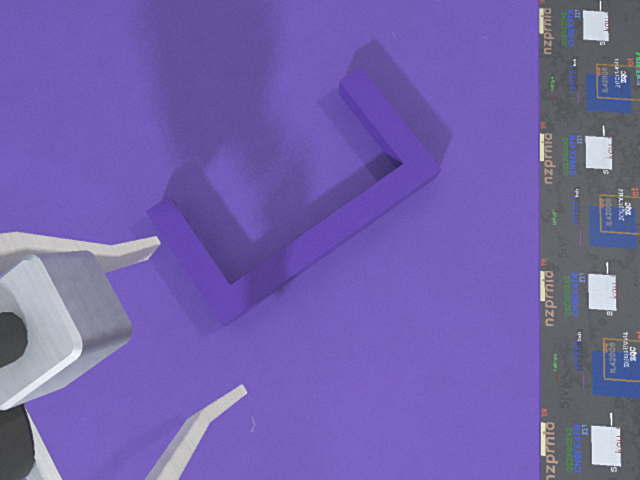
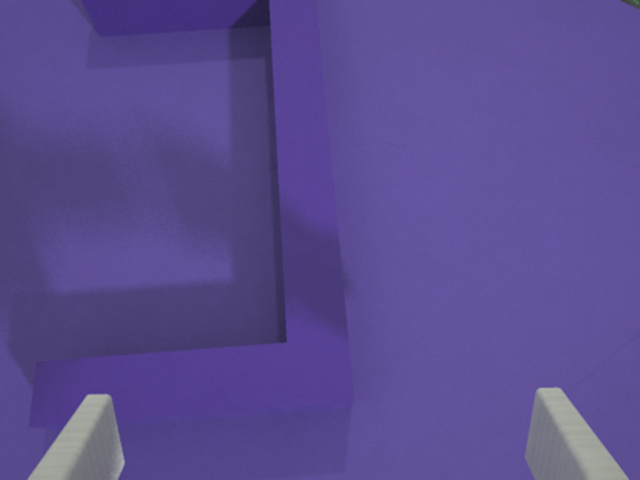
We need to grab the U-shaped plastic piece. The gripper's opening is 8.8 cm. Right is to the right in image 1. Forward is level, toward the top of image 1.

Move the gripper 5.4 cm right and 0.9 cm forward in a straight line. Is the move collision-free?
Yes
